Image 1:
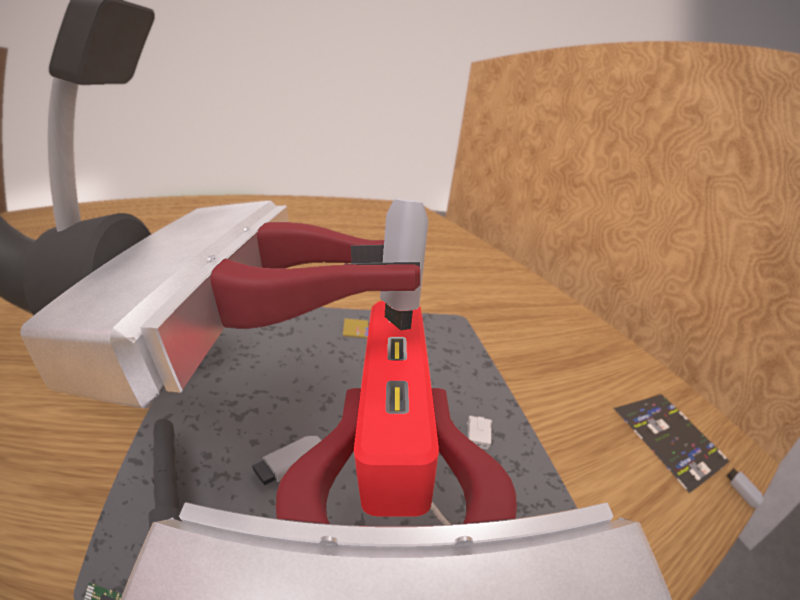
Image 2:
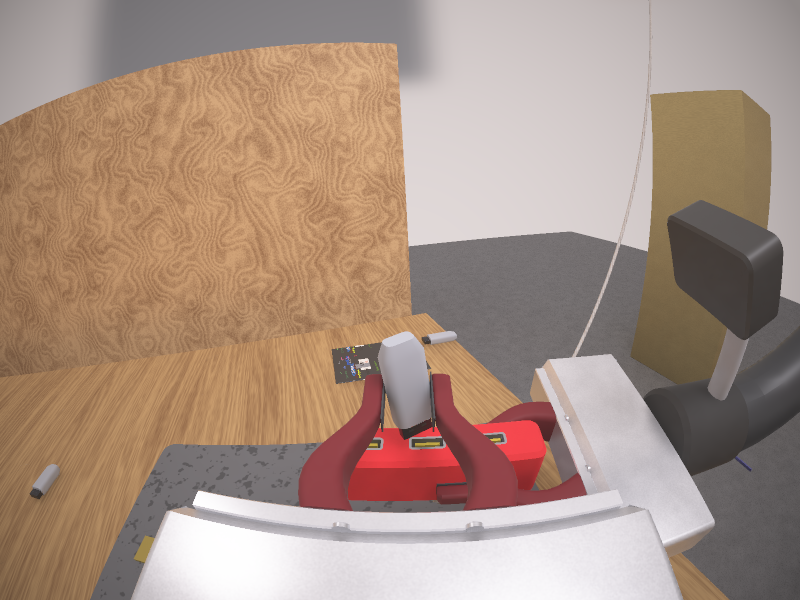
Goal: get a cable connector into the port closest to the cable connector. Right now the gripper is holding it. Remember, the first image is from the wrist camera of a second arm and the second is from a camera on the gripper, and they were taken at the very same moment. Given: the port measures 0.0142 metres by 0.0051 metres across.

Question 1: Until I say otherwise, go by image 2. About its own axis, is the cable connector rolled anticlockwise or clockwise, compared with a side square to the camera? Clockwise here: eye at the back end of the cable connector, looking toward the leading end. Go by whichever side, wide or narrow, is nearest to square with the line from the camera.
Anticlockwise
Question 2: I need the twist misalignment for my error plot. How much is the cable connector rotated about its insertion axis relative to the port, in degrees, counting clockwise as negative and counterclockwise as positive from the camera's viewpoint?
27°
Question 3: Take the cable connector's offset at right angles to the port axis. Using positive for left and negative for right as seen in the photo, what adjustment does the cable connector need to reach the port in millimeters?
-4.8 mm
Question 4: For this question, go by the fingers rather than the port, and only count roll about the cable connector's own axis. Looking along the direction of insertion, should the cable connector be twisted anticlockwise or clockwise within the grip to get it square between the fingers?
clockwise
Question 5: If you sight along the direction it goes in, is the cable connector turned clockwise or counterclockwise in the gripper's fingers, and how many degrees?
Counterclockwise, 27 degrees
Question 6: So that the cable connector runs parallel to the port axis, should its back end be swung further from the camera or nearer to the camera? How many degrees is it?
Nearer, 5 degrees
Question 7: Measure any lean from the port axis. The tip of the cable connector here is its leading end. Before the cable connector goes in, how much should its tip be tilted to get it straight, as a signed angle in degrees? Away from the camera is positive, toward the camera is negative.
+5°
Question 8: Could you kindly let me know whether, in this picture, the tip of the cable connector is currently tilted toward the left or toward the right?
The tip is tilted toward the right.
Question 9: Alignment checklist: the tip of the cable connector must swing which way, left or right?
left
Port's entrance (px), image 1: (397, 348)
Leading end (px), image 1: (397, 323)
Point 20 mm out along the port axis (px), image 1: (397, 302)
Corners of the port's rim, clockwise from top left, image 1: (390, 338), (403, 338), (403, 359), (390, 359)
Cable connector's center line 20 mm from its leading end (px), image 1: (401, 273)
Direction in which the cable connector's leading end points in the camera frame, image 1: [-0.08, 0.94, 0.32]
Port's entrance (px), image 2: (427, 442)
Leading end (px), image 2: (416, 430)
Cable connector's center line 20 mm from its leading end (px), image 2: (409, 395)
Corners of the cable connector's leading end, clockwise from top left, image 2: (399, 434), (427, 421), (432, 427), (404, 440)
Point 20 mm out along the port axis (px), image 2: (427, 412)
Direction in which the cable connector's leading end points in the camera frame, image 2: [0.17, 0.91, 0.38]
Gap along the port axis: 8.5 mm
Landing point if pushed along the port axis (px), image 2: (416, 443)
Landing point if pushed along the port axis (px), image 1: (397, 341)
